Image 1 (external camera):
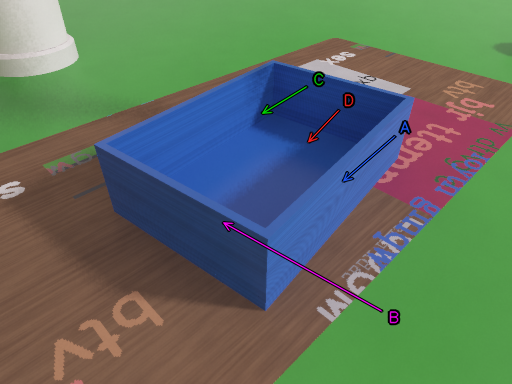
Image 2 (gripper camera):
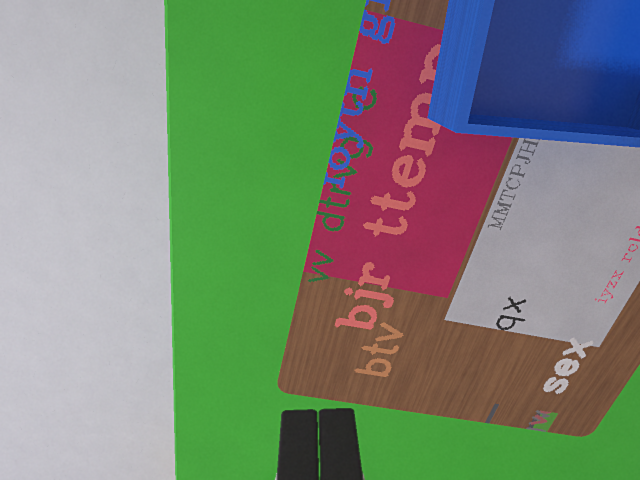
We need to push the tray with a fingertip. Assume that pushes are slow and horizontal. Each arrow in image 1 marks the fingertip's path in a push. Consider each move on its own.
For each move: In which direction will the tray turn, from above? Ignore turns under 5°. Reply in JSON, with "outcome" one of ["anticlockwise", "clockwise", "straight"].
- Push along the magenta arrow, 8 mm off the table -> {"outcome": "clockwise"}
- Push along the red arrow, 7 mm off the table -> {"outcome": "straight"}
